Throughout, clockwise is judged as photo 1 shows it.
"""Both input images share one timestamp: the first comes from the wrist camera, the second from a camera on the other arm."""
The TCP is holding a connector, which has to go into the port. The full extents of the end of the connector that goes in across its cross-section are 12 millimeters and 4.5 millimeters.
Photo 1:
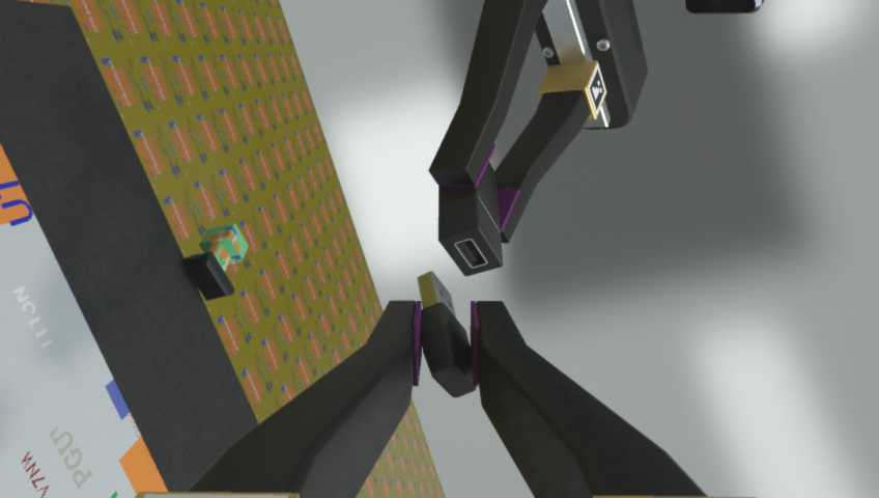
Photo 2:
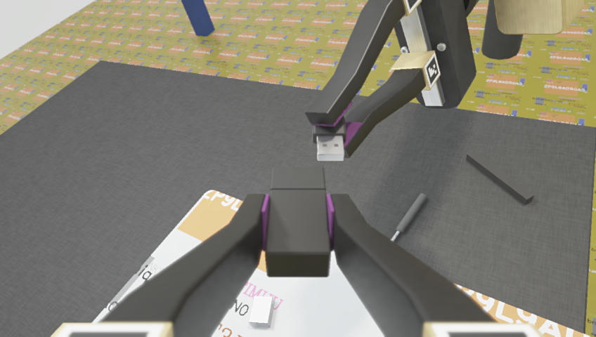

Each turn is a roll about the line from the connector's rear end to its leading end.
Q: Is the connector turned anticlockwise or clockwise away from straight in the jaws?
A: Anticlockwise
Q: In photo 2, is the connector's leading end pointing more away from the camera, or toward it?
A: Toward
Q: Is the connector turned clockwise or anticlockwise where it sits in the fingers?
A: Anticlockwise
